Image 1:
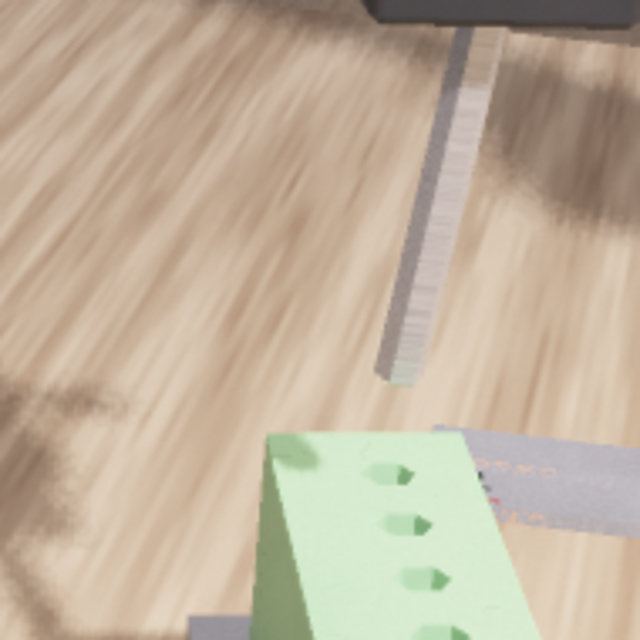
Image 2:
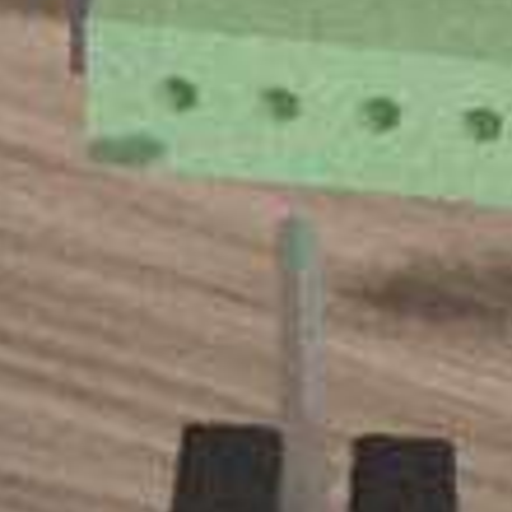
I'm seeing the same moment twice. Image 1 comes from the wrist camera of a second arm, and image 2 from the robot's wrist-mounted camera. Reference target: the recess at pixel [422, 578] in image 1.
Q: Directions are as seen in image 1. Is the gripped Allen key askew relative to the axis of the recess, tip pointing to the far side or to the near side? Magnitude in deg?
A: Far side, 3.1°
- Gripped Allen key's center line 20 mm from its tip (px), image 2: (300, 361)
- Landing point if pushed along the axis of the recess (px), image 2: (305, 126)
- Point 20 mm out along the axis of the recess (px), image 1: (441, 372)
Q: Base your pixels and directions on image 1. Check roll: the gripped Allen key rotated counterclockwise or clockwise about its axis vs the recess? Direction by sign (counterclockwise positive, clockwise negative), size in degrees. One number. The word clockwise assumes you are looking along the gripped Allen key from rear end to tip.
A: +2.3
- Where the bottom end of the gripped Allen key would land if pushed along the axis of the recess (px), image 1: (382, 540)
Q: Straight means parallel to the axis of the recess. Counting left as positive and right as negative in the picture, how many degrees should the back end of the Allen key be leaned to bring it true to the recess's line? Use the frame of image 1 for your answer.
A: 7.8°
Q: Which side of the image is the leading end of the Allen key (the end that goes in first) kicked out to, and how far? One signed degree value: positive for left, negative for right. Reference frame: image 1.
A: 7.8°
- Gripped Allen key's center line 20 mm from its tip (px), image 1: (445, 178)
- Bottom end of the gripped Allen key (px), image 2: (295, 229)
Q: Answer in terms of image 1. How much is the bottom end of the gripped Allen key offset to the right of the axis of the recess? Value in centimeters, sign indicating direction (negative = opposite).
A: -0.4
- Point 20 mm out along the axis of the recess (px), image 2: (373, 244)
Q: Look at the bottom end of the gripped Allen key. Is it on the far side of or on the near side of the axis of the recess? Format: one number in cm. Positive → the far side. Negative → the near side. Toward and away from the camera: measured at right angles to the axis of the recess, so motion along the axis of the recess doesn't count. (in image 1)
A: +0.7
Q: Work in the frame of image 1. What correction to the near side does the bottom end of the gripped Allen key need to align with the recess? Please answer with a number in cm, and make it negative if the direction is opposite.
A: +0.7
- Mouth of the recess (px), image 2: (378, 115)
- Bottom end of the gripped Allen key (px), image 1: (397, 376)
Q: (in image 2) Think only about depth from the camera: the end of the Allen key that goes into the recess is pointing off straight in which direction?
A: Away from the camera
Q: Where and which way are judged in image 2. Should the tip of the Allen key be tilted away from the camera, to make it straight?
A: No
